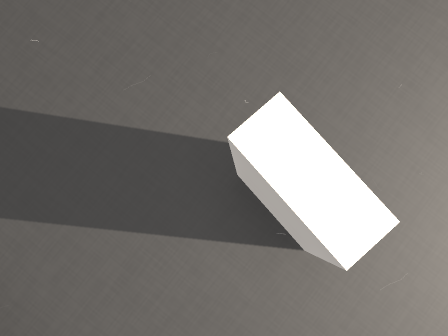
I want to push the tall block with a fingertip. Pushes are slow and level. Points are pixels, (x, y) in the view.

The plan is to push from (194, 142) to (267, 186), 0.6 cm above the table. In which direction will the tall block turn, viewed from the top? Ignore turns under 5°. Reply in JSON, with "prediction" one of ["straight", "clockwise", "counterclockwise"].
{"prediction": "straight"}
